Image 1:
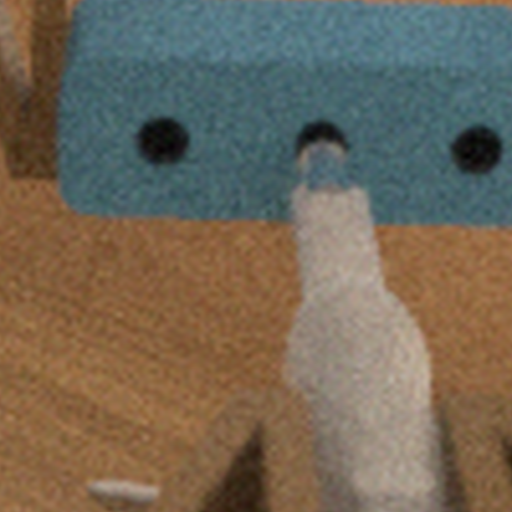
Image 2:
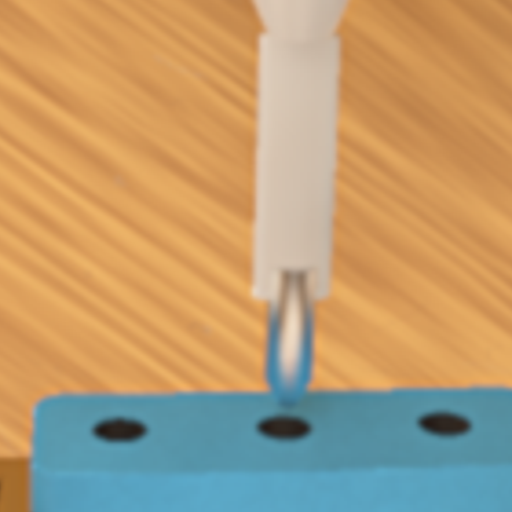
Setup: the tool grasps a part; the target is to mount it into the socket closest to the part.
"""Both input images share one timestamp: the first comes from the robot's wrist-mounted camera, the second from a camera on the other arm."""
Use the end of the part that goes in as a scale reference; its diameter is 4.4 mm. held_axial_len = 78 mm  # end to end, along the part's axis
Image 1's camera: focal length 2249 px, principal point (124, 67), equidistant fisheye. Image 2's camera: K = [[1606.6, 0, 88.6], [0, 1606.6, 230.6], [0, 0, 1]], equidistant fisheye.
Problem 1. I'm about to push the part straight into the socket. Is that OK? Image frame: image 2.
Yes. It's lined up and straight, so push it straight in.
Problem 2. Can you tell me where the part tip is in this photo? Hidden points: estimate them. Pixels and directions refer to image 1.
(321, 153)
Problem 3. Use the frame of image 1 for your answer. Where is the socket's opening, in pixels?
(320, 146)
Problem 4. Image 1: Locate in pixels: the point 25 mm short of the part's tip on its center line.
(339, 263)
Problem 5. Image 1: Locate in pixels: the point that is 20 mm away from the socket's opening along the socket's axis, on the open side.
(334, 230)
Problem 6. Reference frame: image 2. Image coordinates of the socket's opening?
(284, 427)
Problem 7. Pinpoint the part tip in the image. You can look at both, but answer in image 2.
(287, 402)
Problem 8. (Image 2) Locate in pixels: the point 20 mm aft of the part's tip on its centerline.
(295, 187)
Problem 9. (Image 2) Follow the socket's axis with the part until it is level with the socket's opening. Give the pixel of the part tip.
(285, 429)
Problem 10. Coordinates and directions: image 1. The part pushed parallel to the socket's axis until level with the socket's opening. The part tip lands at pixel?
(319, 143)
